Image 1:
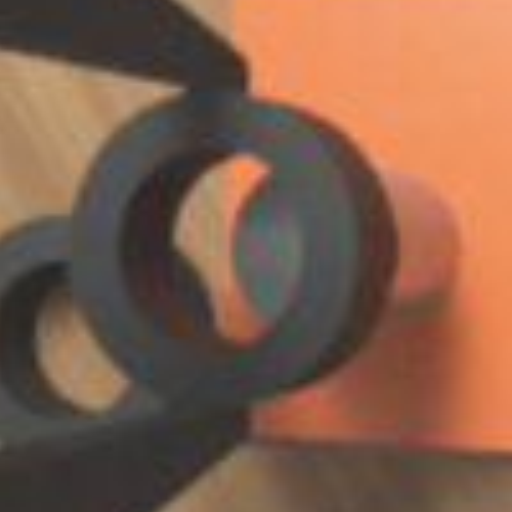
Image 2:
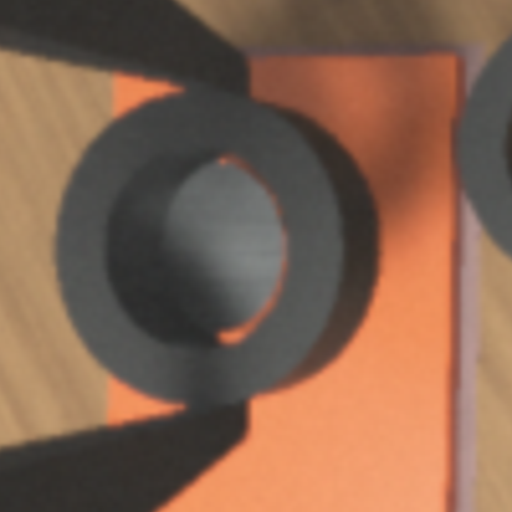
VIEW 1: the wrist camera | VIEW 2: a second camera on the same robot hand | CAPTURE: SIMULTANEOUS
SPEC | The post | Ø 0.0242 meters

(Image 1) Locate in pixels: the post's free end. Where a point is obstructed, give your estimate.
[312, 248]
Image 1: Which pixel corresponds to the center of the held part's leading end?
[258, 248]
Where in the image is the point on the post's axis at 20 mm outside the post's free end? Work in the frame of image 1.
[235, 249]
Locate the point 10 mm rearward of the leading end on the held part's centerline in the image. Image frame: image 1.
[218, 248]
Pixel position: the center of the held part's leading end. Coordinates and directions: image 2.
[244, 248]
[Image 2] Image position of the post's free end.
[201, 248]
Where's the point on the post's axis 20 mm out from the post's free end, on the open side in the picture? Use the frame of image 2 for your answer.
[110, 248]
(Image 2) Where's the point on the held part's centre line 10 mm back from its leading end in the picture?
[204, 248]
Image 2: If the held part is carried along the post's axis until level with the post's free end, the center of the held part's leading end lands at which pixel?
[249, 248]
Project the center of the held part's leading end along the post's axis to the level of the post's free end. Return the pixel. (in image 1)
[263, 248]
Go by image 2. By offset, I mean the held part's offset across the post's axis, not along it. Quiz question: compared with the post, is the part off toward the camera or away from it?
Toward it
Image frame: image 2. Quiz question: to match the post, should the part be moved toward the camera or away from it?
Away from it
